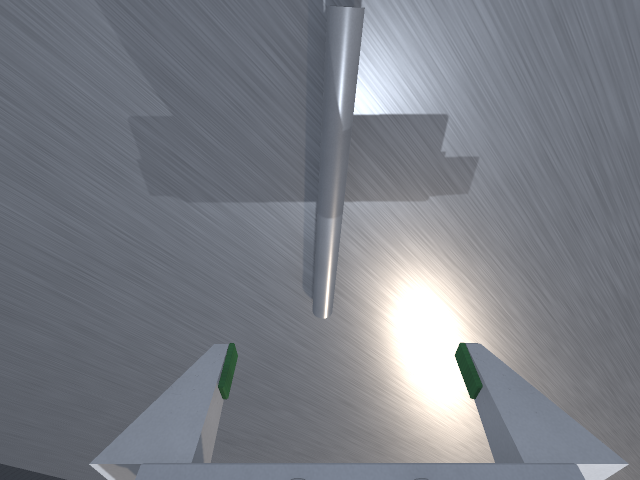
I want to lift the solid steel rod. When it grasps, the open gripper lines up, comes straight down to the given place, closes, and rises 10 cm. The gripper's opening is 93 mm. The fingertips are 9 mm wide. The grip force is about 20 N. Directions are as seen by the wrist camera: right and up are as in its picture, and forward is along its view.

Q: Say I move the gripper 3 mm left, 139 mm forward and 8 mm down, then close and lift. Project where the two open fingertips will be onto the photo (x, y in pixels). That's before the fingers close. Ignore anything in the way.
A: (275, 303) and (383, 302)

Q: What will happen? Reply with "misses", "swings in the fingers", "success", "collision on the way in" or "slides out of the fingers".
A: swings in the fingers

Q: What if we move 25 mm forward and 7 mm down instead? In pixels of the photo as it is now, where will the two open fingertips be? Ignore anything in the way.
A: (249, 346) and (435, 345)
